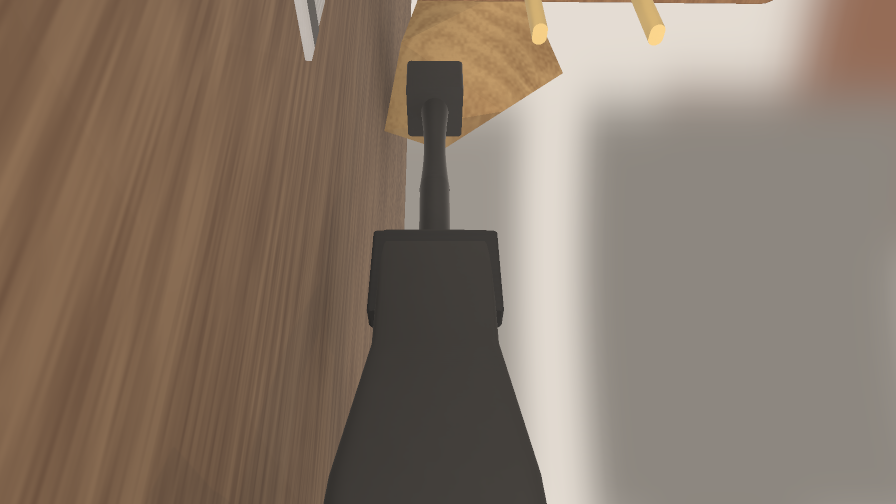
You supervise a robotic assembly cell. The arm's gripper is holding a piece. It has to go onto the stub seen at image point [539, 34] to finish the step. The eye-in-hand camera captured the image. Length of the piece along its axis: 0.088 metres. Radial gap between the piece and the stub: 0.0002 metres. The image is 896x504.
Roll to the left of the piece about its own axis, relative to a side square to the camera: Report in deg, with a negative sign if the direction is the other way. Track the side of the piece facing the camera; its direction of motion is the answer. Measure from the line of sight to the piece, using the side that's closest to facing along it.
0.1

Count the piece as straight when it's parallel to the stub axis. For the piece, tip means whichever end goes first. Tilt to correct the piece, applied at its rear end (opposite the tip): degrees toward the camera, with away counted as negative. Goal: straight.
3.1°

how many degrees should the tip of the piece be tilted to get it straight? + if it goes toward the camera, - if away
-3.1°

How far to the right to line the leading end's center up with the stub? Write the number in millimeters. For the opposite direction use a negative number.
28.9

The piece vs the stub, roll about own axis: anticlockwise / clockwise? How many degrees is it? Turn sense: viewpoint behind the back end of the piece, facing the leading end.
0.0°

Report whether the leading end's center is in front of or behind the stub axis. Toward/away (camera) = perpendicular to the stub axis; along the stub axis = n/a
behind

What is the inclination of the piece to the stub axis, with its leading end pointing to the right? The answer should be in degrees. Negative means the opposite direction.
0.4

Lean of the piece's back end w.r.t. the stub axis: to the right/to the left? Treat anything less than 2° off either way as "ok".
ok
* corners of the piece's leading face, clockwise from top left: (407, 60), (462, 60), (460, 110), (409, 109)
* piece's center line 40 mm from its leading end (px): (434, 195)
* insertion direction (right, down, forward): [-0.01, -0.77, 0.63]
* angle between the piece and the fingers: 3.1°
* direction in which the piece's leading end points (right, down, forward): [-0.01, -0.81, 0.59]
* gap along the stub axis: 1.2 mm
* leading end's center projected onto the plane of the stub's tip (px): (434, 83)
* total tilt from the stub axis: 3.1°
